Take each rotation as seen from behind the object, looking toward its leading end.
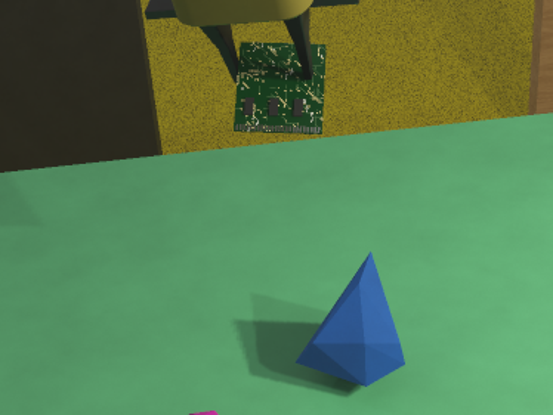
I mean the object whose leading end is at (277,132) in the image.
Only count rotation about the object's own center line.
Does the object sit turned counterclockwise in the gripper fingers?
yes
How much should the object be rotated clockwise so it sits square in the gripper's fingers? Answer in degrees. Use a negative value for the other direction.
15.2
